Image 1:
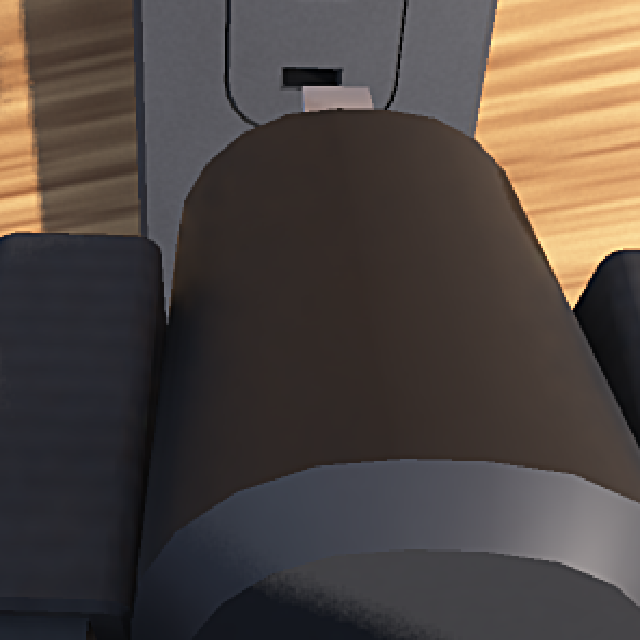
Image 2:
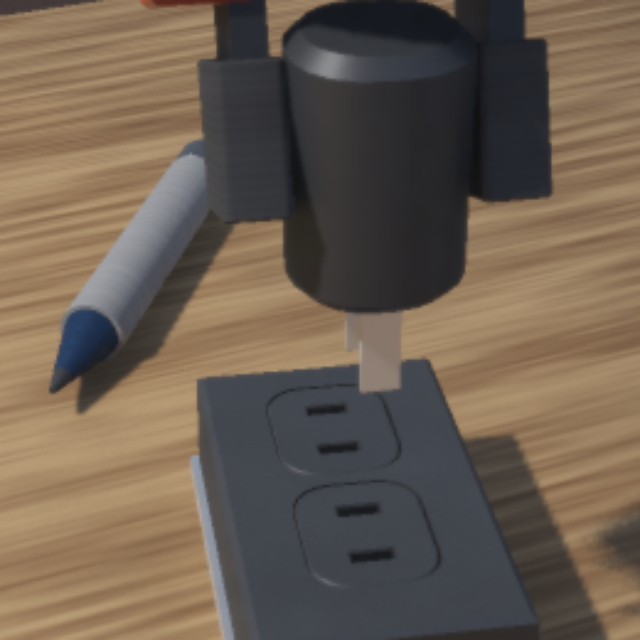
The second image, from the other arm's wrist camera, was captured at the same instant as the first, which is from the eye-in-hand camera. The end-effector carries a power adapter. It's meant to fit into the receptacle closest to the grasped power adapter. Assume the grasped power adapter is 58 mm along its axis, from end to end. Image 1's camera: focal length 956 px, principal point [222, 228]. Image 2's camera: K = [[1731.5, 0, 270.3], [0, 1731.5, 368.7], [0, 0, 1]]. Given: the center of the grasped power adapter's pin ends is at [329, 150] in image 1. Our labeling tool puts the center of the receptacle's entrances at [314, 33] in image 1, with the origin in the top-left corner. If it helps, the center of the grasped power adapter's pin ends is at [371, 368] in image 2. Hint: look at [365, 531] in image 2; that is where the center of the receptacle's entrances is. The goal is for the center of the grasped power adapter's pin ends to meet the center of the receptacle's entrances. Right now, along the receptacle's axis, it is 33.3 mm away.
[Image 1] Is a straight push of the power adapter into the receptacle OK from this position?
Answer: Yes. It's lined up and straight, so guide it straight in.
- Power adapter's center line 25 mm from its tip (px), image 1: [352, 296]
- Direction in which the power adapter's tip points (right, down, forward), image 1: [0.02, -0.52, 0.85]
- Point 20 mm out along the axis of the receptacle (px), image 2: [368, 436]
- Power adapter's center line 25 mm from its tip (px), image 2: [374, 232]
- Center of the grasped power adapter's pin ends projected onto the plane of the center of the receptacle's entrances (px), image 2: [366, 530]
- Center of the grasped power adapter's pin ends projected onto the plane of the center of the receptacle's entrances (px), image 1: [312, 34]
